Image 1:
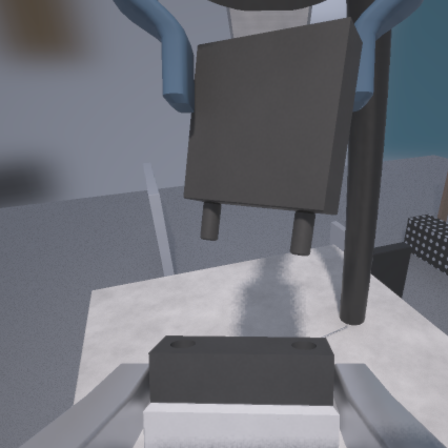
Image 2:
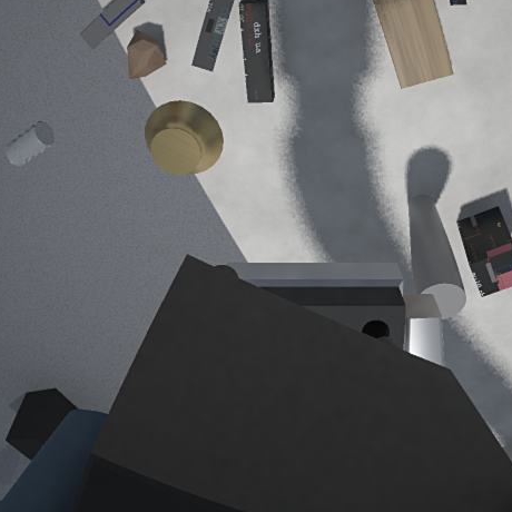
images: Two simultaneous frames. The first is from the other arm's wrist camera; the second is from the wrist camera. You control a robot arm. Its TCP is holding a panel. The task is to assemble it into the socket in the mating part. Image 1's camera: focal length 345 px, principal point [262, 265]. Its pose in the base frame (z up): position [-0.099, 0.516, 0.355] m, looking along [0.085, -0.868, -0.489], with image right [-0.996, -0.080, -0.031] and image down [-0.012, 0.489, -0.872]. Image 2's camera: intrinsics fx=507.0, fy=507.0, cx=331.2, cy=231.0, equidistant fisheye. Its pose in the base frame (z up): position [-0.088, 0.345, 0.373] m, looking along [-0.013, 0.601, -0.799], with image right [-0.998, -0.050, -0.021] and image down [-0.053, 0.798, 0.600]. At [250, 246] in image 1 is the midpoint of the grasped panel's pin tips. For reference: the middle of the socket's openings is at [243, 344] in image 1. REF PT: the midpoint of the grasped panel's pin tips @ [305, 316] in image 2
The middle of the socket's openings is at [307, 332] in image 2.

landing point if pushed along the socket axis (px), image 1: [250, 328]

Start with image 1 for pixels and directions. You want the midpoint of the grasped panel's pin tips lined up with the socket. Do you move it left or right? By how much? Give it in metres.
0.0024 m left

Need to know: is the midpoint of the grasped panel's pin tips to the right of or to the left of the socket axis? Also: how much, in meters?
0.0024 m right
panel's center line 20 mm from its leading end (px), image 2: [314, 367]

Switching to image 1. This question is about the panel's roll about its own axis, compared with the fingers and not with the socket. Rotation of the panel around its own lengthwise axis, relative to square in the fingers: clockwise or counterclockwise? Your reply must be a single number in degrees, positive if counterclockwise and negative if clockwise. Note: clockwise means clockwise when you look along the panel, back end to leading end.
-28

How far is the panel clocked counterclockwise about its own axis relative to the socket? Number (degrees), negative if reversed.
-28

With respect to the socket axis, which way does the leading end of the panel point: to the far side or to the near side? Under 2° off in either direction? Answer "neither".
neither
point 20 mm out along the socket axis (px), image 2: [303, 371]
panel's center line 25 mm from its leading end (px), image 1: [260, 168]
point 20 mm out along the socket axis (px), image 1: [242, 275]

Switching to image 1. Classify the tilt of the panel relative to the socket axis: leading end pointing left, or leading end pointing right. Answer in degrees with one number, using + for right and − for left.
-7

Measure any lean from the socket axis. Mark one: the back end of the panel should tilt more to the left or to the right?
left

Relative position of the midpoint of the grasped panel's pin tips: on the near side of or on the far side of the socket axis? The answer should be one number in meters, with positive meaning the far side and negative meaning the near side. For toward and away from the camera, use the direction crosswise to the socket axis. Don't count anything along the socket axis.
0.0162

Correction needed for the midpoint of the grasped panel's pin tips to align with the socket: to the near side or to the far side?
near side
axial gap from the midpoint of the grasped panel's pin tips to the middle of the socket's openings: 0.0271 m
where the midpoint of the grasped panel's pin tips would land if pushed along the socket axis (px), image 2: [310, 272]
